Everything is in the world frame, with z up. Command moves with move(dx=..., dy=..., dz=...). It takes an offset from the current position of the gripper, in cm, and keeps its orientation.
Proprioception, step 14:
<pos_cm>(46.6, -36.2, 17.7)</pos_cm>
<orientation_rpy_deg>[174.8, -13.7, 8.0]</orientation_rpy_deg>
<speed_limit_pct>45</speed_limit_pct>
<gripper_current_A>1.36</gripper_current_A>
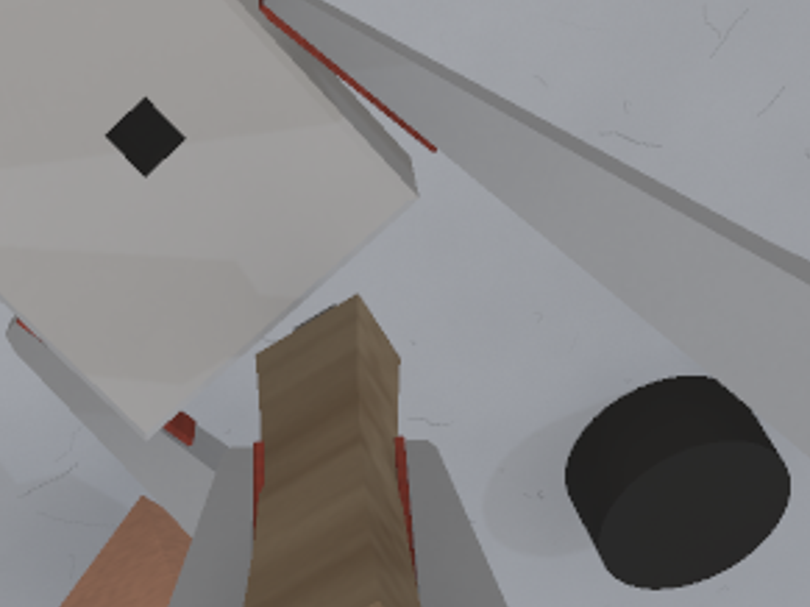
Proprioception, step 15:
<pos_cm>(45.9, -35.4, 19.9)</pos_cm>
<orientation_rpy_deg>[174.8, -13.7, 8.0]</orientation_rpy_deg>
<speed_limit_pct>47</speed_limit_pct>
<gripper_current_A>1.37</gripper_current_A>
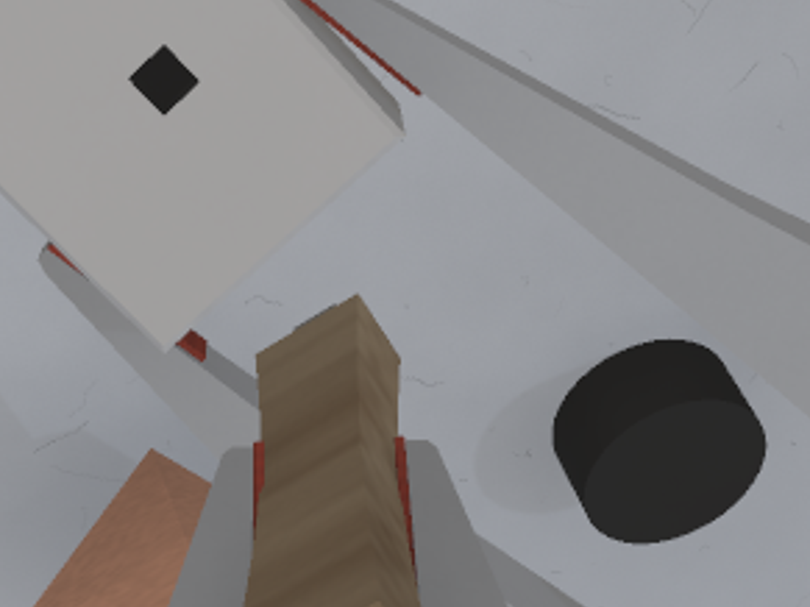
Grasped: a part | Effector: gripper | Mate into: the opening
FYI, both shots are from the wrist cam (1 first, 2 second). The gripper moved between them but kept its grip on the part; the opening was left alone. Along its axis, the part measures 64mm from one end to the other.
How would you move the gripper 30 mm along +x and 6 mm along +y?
move(dx=3.0, dy=0.6, dz=0.0)
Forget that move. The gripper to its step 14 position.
move(dx=0.7, dy=-0.8, dz=-2.2)
